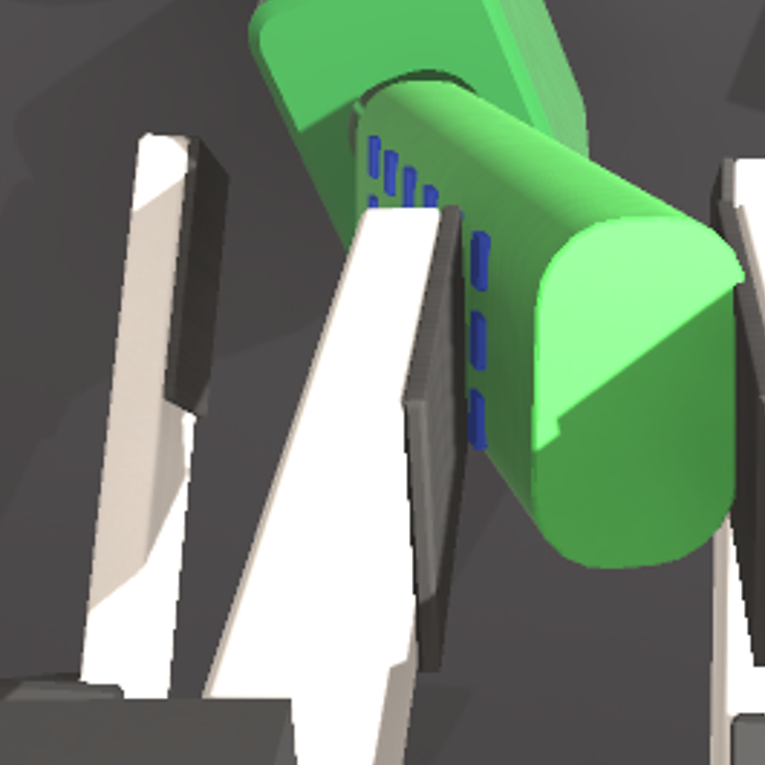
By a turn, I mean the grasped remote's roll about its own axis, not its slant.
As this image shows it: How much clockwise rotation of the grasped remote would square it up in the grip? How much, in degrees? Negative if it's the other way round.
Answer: -3
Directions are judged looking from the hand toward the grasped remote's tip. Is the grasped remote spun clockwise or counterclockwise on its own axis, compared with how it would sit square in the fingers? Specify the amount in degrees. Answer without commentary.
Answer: 3 degrees clockwise
